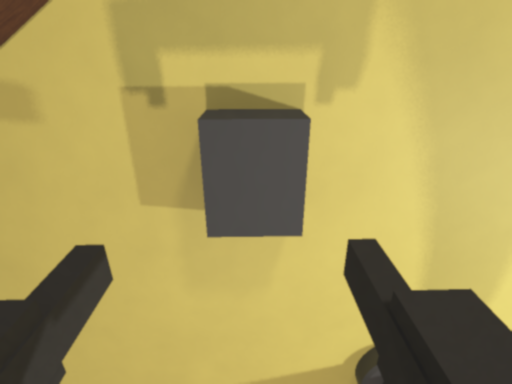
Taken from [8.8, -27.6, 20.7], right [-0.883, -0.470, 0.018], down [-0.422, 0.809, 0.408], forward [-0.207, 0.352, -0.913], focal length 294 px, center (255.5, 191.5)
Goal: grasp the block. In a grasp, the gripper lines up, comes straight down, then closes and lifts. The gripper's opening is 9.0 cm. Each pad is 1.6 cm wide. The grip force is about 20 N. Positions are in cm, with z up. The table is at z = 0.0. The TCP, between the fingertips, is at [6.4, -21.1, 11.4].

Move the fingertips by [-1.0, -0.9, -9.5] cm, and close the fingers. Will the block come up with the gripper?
Yes.

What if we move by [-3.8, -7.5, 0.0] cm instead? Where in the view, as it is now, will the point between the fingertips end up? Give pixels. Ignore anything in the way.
[437, 130]

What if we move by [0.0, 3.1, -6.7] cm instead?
[213, 228]

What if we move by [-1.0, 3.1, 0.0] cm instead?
[217, 319]

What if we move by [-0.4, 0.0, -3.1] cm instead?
[239, 221]
